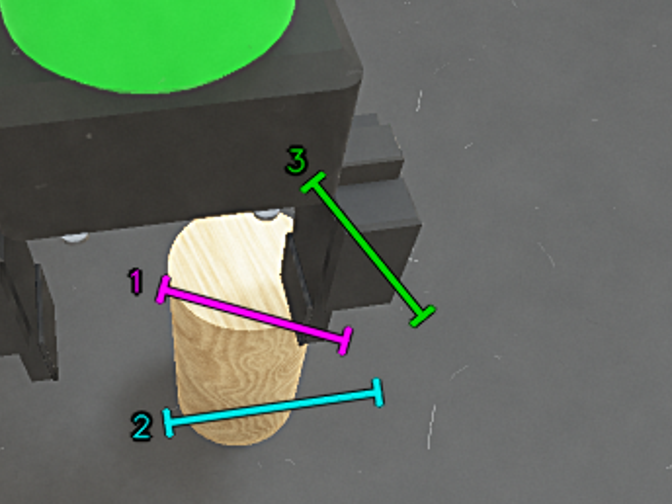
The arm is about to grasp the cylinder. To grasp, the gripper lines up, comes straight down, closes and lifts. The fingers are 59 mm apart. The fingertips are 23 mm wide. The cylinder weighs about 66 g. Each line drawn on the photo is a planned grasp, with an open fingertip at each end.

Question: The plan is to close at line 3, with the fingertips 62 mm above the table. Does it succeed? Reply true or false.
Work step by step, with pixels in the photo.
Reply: Open fingertips: (312, 182) and (422, 316)
Way in: clear.
Between the pads: nothing. They close 9 mm to the side of it.
Answer: false
